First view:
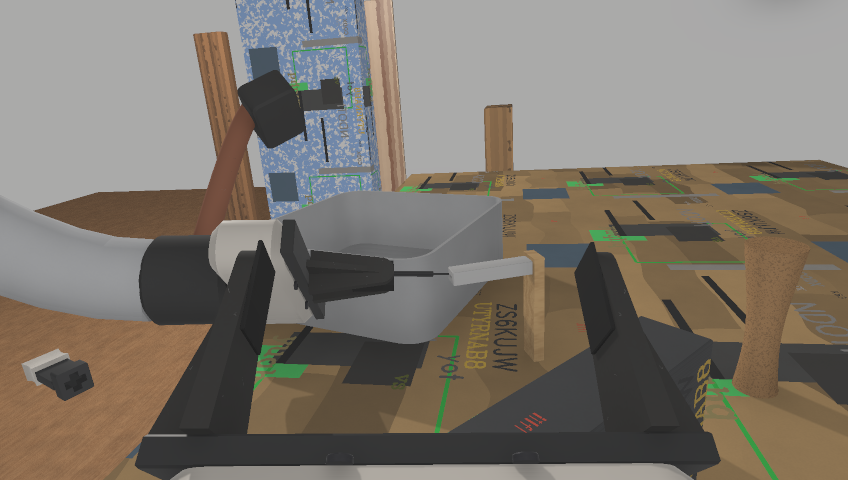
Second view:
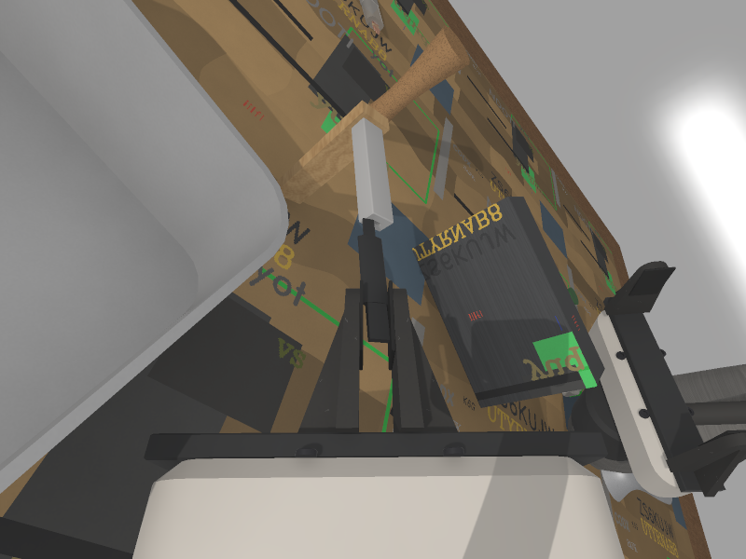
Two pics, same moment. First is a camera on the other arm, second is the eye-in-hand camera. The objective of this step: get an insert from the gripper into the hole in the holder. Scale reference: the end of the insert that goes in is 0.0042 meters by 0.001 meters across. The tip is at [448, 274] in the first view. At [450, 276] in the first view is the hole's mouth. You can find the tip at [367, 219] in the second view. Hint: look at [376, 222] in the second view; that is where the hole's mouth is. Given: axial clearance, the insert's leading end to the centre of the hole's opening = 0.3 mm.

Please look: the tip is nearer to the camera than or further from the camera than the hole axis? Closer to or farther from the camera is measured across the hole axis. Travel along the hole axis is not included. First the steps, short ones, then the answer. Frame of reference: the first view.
The first view: tip at [448, 274], hole at [450, 276]
The second view: tip at [367, 219], hole at [376, 222]
Let g be the gap along the axis, d the offset away from the first view's camera, and s the offset downward in the first view
s ≈ -1.5 mm
In the first view it looks 1.2 mm out along the axis: 0.97 g + 0.23 d = 1.2
In the second view it looks -3.0 mm across the axis (right is positive): -0.9 d - 0.43 s = -3.0
Solving: g = 0.3 mm, d = 4.0 mm
Answer: further

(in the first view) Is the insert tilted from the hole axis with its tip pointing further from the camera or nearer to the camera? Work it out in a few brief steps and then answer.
If it were straight, the insert would be seen about 77° from end-on
It's seen about 81° from end-on
Its back end leans 81 - 77 = 4° further from the camera, so its tip points nearer to the camera
Answer: nearer

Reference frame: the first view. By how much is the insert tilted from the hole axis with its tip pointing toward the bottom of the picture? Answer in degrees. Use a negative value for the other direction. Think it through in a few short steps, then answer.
Tip at [448, 274]
30 mm back along its center line: [396, 273]
If it were straight, that would be at [397, 281]
The difference has a component of 7.9 px toward the top of the picture
At about 1.77 px/mm, that's 7.9 / 1.77 = 4.5 mm
Its back end leans asin(4.5 / 30) = 9° that way, so its tip points toward the bottom of the picture
Answer: 9
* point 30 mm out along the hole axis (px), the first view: [399, 284]
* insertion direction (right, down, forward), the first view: [0.97, -0.13, 0.19]
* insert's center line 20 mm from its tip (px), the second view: [371, 262]
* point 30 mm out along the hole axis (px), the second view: [384, 296]
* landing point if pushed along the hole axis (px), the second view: [367, 219]
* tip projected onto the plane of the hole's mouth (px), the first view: [448, 274]
